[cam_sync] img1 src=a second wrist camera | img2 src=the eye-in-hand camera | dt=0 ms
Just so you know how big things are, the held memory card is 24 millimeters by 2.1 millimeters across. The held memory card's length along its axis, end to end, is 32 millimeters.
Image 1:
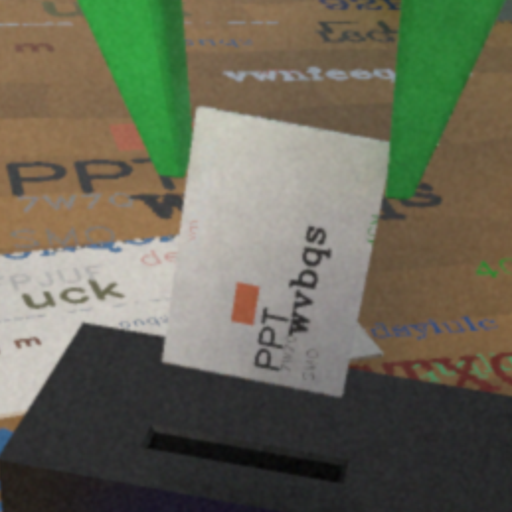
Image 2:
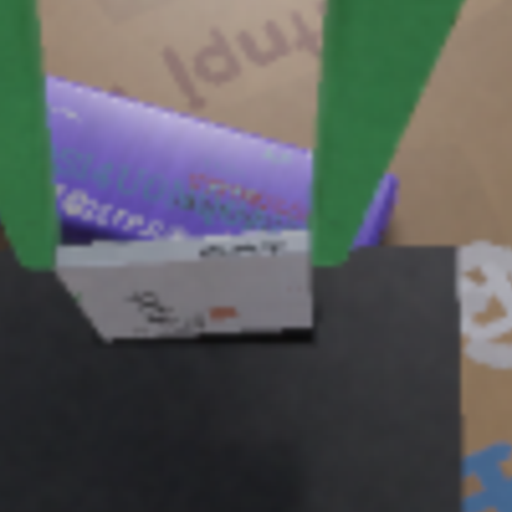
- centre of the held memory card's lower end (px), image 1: [252, 378]
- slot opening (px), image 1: [245, 453]
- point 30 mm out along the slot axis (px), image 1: [260, 248]
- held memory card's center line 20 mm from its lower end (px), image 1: [278, 225]
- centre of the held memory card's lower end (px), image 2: [207, 324]
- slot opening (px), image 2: [205, 324]
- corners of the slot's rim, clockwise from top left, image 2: [100, 310], [313, 309], [312, 339], [98, 340]
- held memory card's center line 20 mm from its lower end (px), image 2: [191, 281]
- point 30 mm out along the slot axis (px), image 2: [194, 169]
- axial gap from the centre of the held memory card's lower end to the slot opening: 8.6 mm
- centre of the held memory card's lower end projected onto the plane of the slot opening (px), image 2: [209, 362]
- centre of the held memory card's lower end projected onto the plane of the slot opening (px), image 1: [248, 431]
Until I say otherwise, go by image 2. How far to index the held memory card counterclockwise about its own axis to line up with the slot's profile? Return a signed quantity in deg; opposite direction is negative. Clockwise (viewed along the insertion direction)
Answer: -2
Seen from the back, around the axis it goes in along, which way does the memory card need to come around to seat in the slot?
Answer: Clockwise
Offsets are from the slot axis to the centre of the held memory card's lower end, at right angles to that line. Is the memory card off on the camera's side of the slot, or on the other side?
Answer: the camera's side
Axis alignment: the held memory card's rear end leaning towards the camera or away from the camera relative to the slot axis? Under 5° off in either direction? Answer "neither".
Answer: towards
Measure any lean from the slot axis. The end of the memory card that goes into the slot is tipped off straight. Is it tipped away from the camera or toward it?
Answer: away
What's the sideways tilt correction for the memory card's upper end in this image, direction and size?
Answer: Right, 4°
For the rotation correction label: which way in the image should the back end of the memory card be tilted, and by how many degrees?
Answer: Right, 4°
